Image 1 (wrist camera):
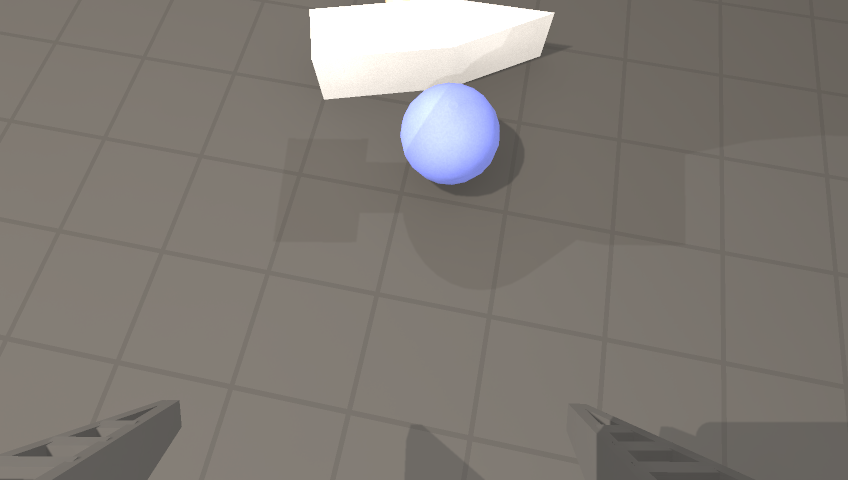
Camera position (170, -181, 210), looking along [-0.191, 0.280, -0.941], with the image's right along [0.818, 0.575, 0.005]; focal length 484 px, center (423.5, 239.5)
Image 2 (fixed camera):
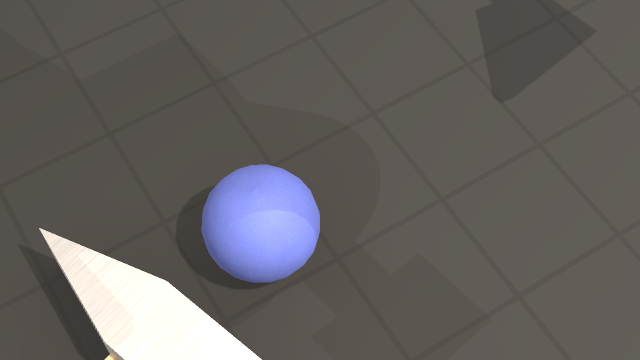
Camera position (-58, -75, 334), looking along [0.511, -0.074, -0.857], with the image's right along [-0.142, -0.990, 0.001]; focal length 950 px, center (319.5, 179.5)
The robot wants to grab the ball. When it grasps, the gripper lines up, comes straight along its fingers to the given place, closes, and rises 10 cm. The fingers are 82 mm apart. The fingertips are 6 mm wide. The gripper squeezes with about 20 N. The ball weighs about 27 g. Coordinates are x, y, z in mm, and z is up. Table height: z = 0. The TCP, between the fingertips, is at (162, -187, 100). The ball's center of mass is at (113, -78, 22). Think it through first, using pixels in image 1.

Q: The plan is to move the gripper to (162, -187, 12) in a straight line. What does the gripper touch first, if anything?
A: Path of the gripper's tip: (374, 415) to (395, 414)
Height above the table: 100 mm to 12 mm
Nothing is in the way.
Answer: Nothing
